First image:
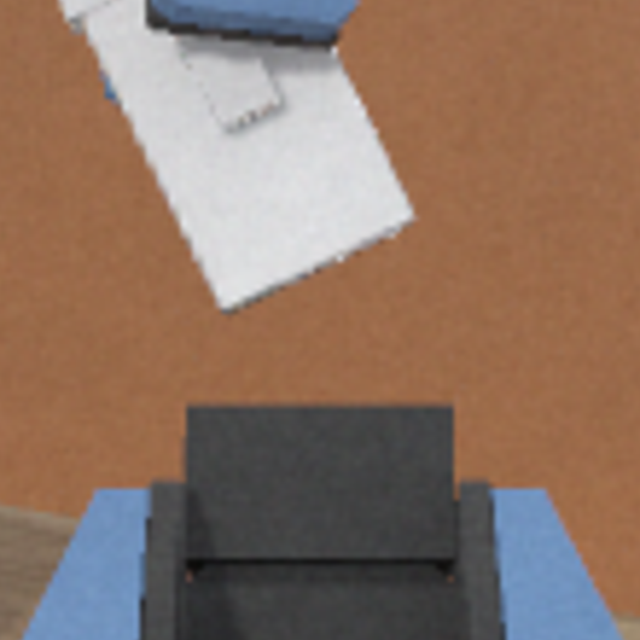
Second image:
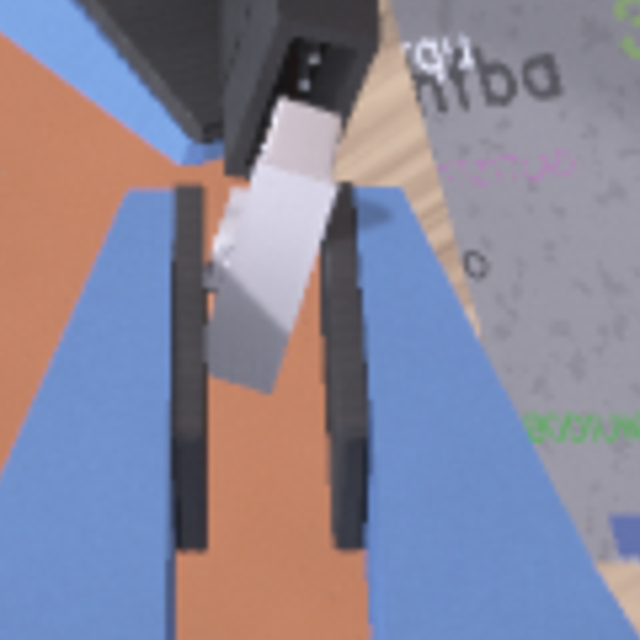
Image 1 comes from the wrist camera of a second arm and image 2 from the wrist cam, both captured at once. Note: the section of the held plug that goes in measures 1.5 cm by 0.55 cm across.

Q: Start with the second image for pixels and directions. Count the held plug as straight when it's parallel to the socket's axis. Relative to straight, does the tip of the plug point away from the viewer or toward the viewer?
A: away
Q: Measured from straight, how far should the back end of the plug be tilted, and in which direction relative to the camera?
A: 28.9°, away from the camera
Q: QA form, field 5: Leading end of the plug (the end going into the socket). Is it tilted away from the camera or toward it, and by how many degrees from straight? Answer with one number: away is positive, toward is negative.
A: 28.9°
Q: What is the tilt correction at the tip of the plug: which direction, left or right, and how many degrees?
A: Left, 4.0°
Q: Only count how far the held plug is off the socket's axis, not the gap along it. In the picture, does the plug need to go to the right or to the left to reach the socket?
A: It needs to go to the right.
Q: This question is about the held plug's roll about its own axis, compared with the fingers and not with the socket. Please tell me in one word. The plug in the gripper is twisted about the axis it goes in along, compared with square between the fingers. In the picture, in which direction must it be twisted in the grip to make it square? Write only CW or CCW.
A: CCW
